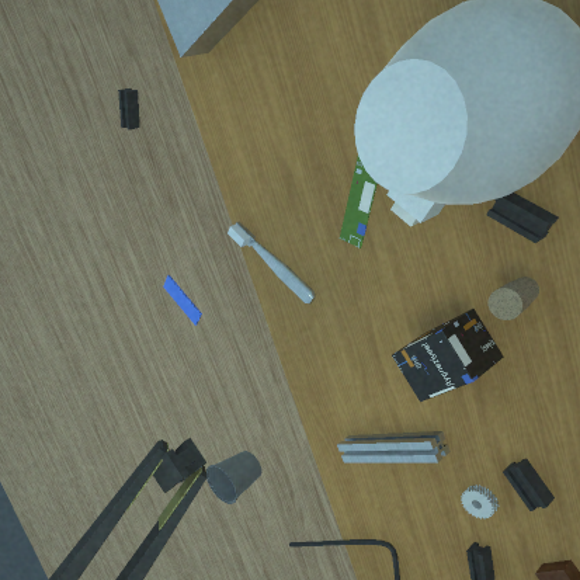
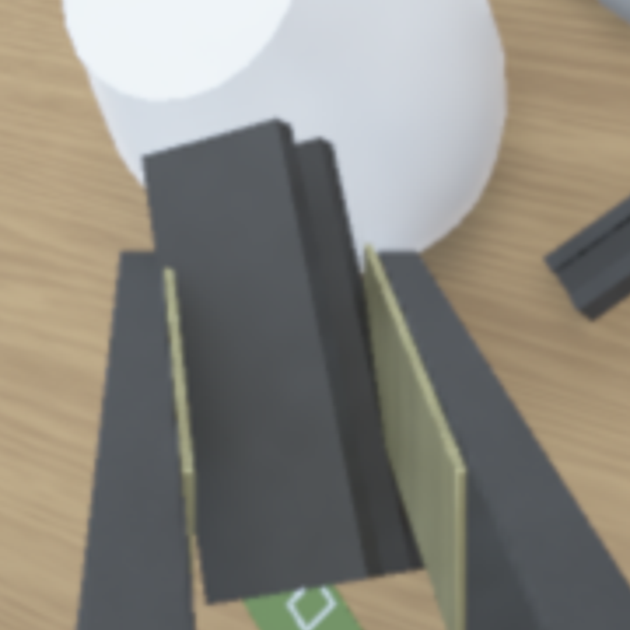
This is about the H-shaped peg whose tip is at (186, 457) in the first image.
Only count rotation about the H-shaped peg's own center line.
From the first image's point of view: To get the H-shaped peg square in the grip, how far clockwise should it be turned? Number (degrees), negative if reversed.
-29
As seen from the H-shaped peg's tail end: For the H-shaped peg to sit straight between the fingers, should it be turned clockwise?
Yes
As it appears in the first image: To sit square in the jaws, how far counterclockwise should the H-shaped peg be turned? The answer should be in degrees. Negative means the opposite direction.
29
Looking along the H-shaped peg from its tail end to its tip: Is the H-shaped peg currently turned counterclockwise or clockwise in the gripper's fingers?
Counterclockwise
